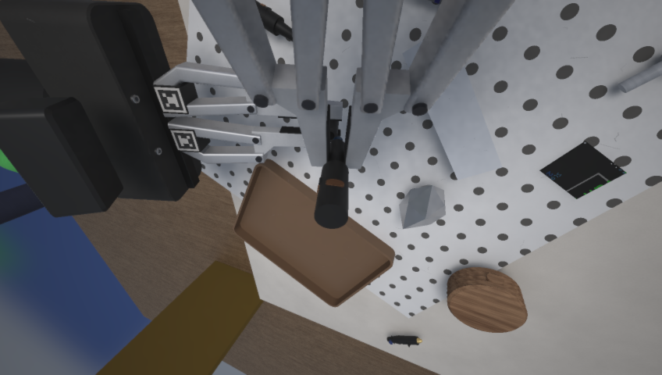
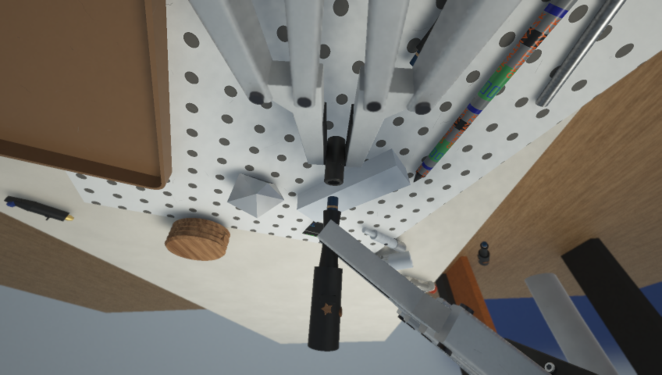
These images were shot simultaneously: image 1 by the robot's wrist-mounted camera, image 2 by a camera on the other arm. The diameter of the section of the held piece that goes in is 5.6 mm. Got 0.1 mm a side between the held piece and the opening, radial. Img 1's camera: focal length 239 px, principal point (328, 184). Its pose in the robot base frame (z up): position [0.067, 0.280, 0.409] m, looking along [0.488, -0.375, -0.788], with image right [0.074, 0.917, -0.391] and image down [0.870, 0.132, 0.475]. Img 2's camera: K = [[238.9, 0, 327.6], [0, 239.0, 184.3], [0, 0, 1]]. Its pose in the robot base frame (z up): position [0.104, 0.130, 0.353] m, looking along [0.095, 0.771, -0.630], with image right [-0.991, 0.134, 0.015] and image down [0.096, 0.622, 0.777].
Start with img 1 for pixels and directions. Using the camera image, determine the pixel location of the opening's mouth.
(329, 135)
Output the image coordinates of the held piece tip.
(338, 140)
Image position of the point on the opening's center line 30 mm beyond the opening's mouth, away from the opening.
(325, 160)
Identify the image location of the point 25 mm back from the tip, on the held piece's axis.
(336, 162)
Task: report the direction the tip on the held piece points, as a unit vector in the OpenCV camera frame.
[0.08, -0.60, 0.80]
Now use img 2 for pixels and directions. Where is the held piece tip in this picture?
(333, 197)
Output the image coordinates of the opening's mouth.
(333, 182)
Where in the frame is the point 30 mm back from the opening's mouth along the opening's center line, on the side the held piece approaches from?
(329, 244)
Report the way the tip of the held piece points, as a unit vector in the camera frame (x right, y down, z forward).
[0.07, -0.94, 0.34]
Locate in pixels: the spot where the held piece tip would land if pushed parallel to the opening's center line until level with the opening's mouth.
(333, 186)
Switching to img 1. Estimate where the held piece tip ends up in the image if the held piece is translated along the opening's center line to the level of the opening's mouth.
(338, 136)
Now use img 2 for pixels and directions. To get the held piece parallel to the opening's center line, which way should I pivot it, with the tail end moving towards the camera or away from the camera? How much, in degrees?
0°
